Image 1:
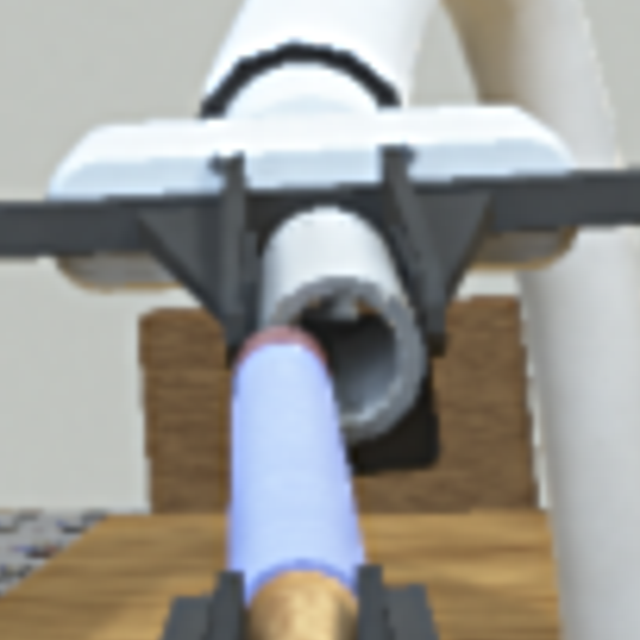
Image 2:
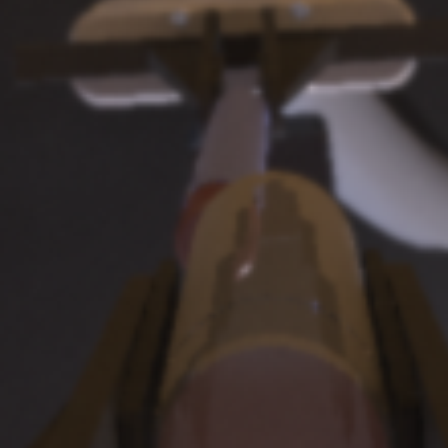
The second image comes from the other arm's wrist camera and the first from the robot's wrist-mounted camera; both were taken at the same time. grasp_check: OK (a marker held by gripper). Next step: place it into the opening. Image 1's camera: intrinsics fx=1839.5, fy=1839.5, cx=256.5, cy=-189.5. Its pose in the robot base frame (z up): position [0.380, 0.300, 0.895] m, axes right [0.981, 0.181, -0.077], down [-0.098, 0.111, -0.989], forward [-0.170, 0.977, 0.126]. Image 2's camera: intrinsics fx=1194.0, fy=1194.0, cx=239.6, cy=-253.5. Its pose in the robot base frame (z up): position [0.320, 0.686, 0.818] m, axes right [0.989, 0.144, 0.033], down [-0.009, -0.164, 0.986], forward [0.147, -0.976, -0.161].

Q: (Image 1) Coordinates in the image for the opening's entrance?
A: [340, 358]
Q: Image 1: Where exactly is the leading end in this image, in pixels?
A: [280, 372]
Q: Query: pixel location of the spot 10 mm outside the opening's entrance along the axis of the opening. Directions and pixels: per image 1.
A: [344, 378]
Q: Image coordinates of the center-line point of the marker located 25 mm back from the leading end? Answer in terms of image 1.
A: [285, 425]
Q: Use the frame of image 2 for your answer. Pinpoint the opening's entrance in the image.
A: [273, 255]
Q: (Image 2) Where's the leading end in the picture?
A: [216, 243]
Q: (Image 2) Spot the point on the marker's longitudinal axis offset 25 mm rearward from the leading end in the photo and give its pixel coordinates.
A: [225, 194]
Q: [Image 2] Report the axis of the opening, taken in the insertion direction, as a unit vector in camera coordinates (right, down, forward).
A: [-0.03, -0.09, -1.00]
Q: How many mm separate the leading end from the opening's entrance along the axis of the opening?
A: 7.7 mm
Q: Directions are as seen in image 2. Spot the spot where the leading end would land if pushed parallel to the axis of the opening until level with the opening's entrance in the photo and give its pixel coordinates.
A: [213, 263]
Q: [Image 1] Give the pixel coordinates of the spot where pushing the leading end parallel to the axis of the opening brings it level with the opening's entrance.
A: [280, 357]
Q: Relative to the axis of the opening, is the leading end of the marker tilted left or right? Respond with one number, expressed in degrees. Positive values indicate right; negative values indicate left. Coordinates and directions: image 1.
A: 0
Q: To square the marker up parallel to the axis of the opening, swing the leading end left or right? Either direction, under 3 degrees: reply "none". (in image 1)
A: none
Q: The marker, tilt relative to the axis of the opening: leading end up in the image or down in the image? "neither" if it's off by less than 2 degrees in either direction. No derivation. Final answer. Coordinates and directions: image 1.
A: neither
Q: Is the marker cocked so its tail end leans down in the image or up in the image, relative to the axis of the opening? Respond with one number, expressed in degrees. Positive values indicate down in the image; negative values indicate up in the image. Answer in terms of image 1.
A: -1
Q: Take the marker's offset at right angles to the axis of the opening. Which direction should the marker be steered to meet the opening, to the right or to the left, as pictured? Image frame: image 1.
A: It should be steered to the right.
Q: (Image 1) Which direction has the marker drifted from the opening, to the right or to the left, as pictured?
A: It has drifted to the left.
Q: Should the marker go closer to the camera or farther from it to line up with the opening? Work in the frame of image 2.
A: Closer
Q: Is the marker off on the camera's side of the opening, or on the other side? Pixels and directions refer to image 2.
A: the other side
